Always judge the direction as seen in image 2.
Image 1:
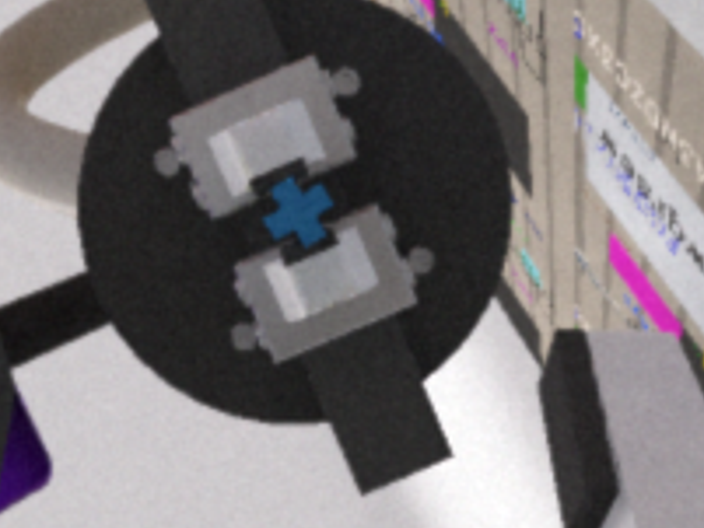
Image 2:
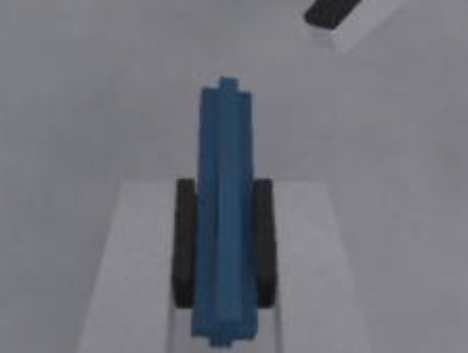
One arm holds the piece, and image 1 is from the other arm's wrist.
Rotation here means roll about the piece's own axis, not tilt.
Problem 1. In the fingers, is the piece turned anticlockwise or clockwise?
Clockwise
